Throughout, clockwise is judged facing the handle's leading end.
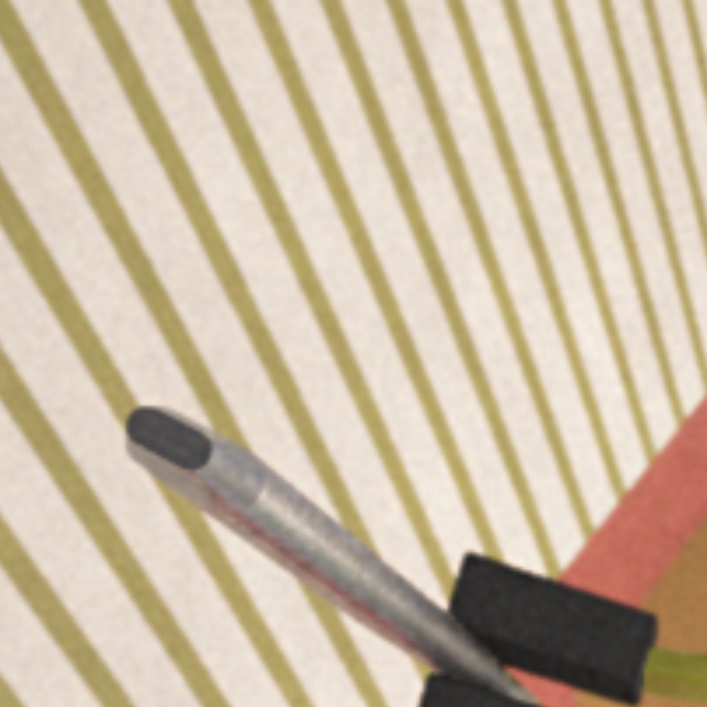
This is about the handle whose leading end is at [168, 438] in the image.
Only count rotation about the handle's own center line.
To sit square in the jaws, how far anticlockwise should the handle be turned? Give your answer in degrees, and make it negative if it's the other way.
14.0

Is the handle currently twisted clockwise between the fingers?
Yes
